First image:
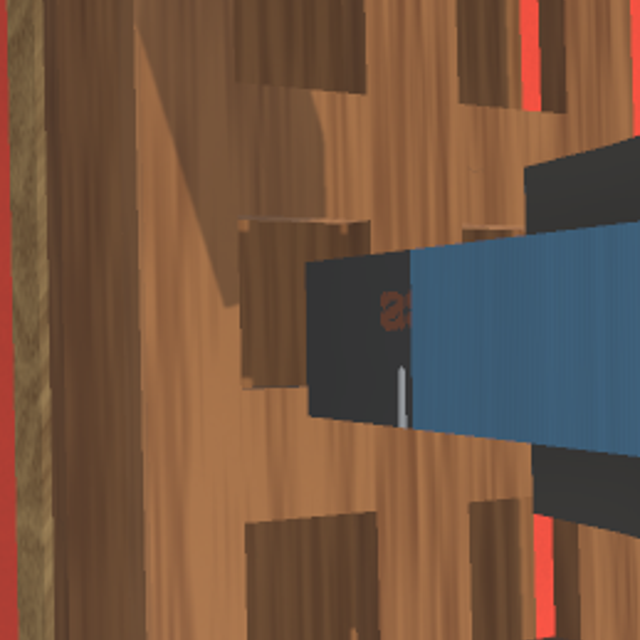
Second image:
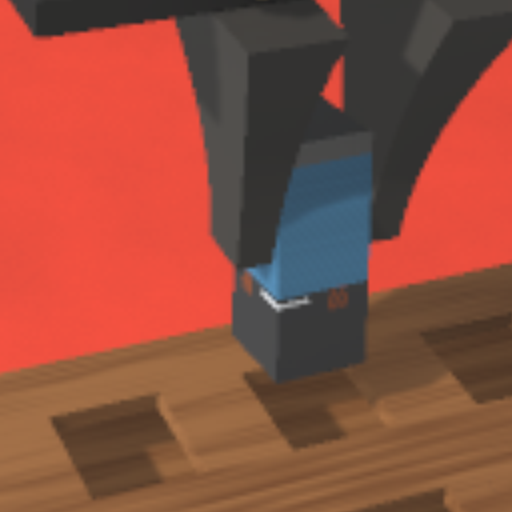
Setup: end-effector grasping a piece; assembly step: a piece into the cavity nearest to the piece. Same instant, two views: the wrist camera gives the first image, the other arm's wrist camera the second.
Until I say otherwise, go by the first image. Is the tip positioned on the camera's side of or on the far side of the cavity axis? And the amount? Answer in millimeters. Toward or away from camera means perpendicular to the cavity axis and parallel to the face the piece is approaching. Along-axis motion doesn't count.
1.5 mm to the camera's side
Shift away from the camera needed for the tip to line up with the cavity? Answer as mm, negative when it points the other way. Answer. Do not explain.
1.5
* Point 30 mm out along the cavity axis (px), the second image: [342, 239]
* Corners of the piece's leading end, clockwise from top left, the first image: [306, 267], [433, 267], [435, 407], [308, 411]
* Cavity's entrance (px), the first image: [307, 302]
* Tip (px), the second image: [298, 351]
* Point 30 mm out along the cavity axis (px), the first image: [609, 282]
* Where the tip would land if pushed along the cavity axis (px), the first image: [298, 339]
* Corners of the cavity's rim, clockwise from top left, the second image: [240, 373], [343, 350], [399, 424], [292, 450]
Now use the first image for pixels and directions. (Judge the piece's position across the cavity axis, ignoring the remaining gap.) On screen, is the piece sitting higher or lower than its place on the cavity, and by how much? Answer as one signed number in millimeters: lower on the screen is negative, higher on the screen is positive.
-3.9 mm
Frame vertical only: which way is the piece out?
Toward the bottom
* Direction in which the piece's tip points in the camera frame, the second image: [0.02, 0.93, 0.36]
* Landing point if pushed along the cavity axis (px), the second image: [291, 398]
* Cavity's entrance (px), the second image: [318, 398]
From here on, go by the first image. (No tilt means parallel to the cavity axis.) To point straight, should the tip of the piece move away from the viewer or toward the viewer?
toward
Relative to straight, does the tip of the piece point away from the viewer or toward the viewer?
away
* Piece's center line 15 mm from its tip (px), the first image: [499, 338]
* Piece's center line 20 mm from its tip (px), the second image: [300, 231]
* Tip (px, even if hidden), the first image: [371, 338]
